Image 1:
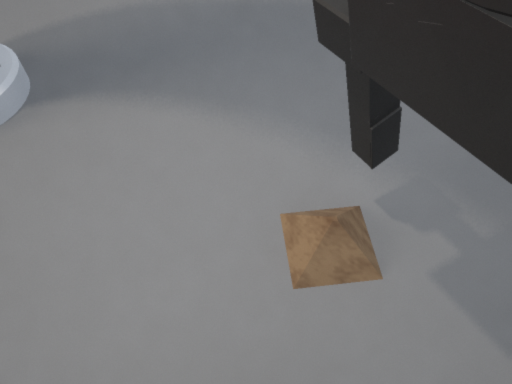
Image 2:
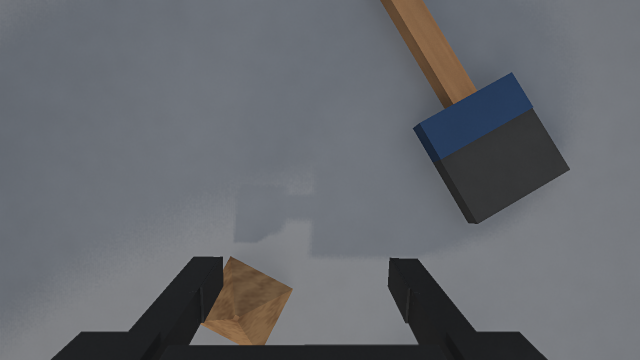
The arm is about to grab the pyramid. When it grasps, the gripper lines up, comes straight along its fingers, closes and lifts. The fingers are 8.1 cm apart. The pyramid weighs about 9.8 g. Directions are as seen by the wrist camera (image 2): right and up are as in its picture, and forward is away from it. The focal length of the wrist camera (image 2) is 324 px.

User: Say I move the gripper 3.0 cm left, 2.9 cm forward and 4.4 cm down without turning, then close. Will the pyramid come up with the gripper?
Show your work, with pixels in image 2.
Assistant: Open fingertips: (186, 333) and (327, 333)
Their height above the table: 1.0 cm
Way in: clear.
The fingers overlap it by 0.7 cm from their tips.
They meet a corner or a slope.
That's too steep for friction to hold.
Answer: No
